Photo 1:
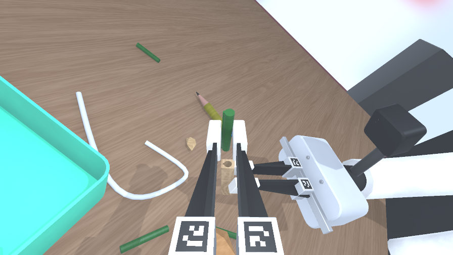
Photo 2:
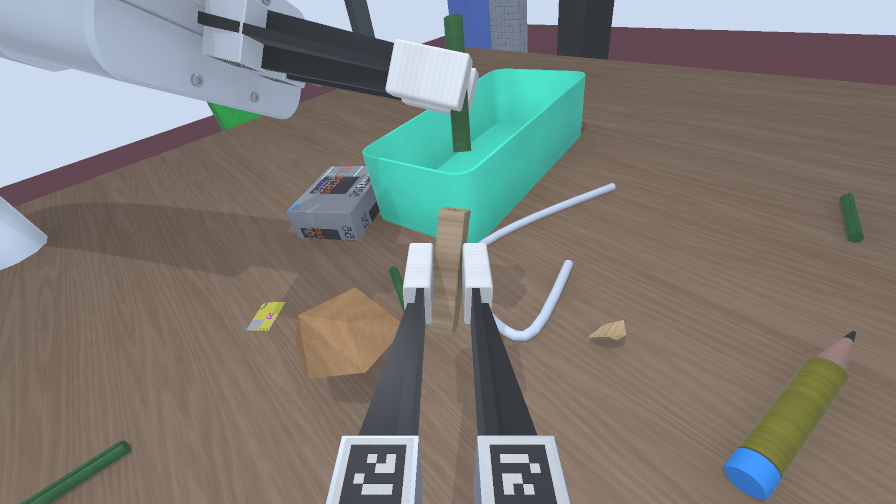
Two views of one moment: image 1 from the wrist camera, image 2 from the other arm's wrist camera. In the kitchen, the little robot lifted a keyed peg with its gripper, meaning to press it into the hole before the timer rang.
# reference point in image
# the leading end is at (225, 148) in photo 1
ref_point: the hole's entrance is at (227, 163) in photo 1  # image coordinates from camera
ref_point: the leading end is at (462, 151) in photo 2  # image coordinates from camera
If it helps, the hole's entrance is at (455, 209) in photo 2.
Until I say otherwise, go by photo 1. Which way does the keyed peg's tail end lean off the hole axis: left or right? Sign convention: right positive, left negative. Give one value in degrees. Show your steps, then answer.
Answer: Leading end at (225, 148)
30 mm back along its center line: (228, 128)
If it were straight, that would be at (226, 123)
The difference has a component of 1.9 px right
At about 1.24 px/mm, that's 1.9 / 1.24 = 1.5 mm
Its tail end leans asin(1.5 / 30) = 3° that way, so its leading end points left
Answer: 3
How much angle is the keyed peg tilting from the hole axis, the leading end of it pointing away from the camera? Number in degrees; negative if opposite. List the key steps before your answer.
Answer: Leading end at (225, 148)
30 mm back along its center line: (228, 128)
If it were straight, that would be at (226, 123)
The difference has a component of 4.2 px closer to the camera
At about 0.85 px/mm, that's 4.2 / 0.85 = 4.9 mm
Its tail end leans asin(4.9 / 30) = 9° that way, so its leading end points farther from the camera
Answer: 9
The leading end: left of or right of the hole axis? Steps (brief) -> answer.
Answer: Leading end at (225, 148), hole at (227, 163)
Gap along the axis ≈ 23.6 mm
Pushed straight in, it lands at (225, 163)
Its miss has a component of 2.3 px left
Scale that way ≈ 1.0 px/mm
Offset = 2.3 / 1.0 = 2.3 mm
Answer: Left
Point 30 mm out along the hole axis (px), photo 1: (228, 143)
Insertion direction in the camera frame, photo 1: [-0.01, 0.73, 0.68]
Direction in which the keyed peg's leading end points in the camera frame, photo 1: [-0.06, 0.60, 0.79]
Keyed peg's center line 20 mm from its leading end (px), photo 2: (458, 99)
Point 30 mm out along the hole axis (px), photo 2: (462, 134)
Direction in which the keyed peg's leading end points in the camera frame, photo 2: [0.08, 0.97, 0.24]
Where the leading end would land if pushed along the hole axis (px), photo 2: (456, 209)
